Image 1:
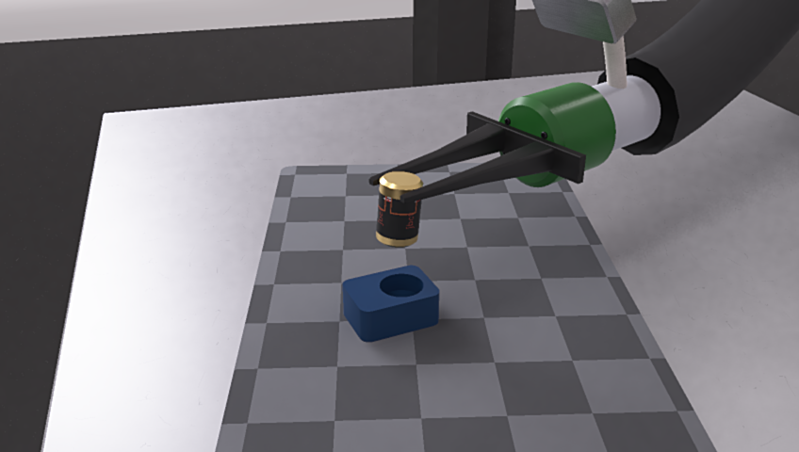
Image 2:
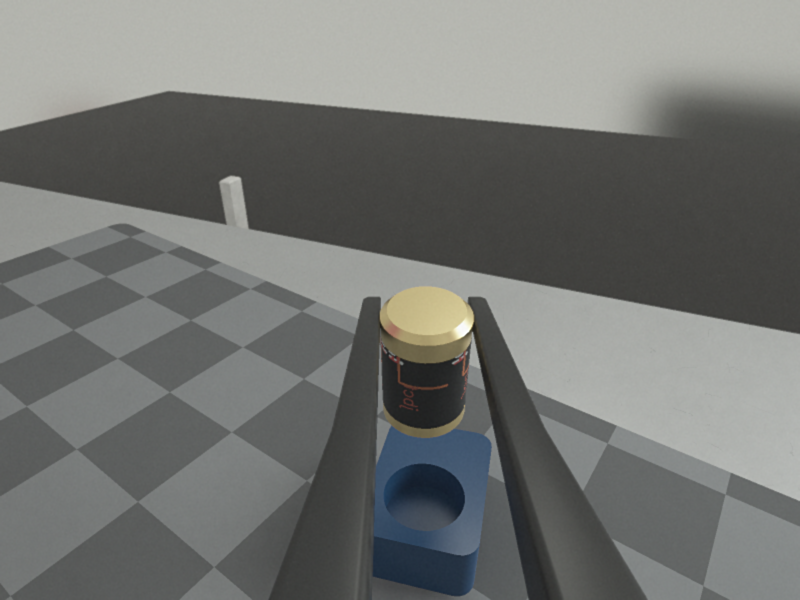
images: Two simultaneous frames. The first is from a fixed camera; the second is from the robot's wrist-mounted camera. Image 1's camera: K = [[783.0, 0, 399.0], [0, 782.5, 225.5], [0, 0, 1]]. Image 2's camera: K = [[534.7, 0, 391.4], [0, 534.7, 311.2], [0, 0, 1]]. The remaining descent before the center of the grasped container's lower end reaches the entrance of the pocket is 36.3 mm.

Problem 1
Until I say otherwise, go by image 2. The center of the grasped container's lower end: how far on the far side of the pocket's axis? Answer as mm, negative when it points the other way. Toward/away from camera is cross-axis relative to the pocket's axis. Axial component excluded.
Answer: 4.7

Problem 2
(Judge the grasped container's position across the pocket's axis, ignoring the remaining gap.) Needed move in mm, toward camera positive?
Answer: 4.7 mm

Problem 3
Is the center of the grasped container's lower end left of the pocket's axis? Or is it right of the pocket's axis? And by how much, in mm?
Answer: left, 1.5 mm

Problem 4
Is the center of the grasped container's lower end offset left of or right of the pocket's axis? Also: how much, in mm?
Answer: left, 1.5 mm

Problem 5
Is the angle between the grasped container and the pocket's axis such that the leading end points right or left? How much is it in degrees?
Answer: 0°

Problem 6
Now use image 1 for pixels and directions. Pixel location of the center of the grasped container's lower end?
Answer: (396, 239)

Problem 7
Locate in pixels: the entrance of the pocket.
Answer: (401, 285)

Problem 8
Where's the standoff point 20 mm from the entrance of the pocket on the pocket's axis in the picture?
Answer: (401, 258)

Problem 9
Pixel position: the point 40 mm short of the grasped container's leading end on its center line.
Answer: (401, 180)

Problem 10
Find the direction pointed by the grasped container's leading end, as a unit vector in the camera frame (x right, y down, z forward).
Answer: [-0.08, 0.90, 0.42]

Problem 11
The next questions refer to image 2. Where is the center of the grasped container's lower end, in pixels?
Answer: (423, 409)

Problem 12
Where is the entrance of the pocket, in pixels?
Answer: (424, 495)

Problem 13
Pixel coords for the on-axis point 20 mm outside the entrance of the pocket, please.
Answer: (426, 455)

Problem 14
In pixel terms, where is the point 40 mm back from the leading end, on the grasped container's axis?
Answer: (426, 313)

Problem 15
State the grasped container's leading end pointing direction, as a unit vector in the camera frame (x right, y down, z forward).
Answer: [0.01, 0.79, 0.61]

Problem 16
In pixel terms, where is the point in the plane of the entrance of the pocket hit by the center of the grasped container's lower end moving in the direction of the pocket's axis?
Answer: (420, 484)

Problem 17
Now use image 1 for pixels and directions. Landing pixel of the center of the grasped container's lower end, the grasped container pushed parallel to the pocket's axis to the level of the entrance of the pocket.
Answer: (396, 288)

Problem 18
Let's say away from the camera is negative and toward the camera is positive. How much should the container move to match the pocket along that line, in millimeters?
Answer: -3.9 mm

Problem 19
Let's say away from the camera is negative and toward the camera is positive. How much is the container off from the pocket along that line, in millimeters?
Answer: +3.9 mm

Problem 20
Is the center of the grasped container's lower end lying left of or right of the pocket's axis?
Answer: left

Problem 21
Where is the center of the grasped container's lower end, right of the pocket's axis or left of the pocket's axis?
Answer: left
